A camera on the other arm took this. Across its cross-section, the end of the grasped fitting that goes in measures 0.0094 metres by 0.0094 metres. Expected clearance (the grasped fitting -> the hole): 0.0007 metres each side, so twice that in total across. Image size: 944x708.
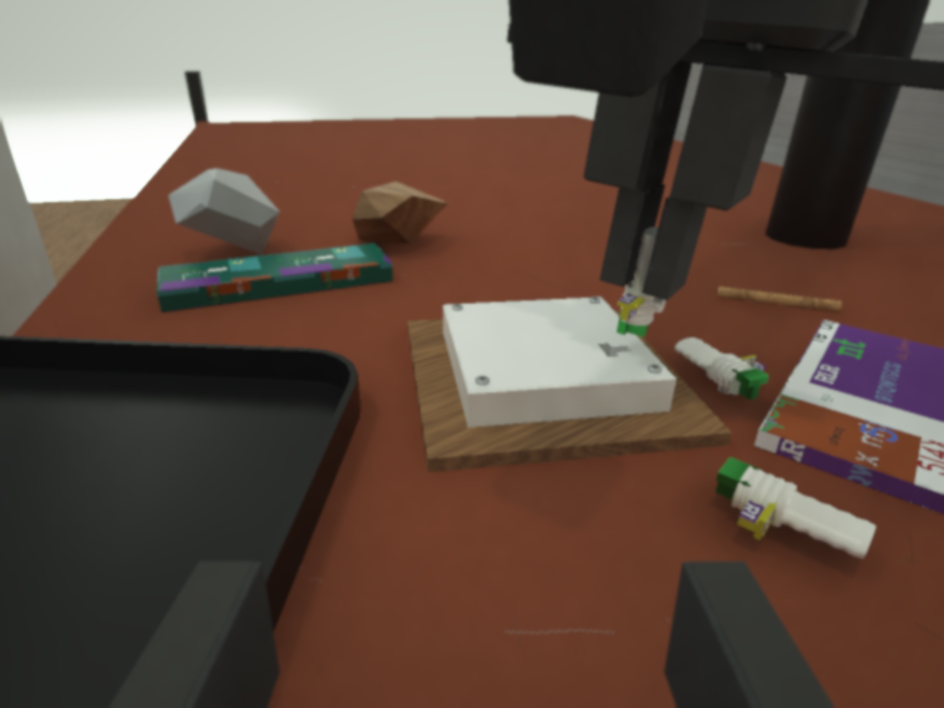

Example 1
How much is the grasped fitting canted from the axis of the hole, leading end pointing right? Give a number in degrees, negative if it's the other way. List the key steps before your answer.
Leading end at (632, 332)
30 mm back along its center line: (650, 253)
If it were straight, that would be at (645, 253)
The difference has a component of 4.6 px right
At about 3.05 px/mm, that's 4.6 / 3.05 = 1.5 mm
Its top leans asin(1.5 / 30) = 3° that way, so its leading end points left
Answer: -3

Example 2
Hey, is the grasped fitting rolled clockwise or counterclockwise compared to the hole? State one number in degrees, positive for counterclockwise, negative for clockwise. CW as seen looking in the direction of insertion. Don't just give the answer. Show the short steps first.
Across its leading end, its midline runs from (621, 328) to (644, 336)
Matched to the hole, that would run from (621, 332) to (644, 332)
So it's rolled about 43° clockwise
Answer: -43

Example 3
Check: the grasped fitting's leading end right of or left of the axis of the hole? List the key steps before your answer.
Leading end at (632, 332), hole at (616, 349)
Gap along the axis ≈ 7.2 mm
Pushed straight in, it lands at (630, 349)
Its miss has a component of 13.8 px right
Scale that way ≈ 2.79 px/mm
Offset = 13.8 / 2.79 = 4.9 mm
Answer: Right

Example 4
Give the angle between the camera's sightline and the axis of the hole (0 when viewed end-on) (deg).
64°

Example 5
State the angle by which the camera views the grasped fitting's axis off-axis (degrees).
66°

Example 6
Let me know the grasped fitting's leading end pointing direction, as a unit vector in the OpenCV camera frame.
[-0.06, 0.88, 0.48]

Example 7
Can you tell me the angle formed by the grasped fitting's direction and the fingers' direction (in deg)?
2°

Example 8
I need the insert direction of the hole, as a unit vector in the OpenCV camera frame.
[-0.01, 0.88, 0.47]
